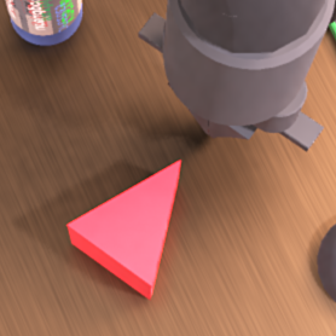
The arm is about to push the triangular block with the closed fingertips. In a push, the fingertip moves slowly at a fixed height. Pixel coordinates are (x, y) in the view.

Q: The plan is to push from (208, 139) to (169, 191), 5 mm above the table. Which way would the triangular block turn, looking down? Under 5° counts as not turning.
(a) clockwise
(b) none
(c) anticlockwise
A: b
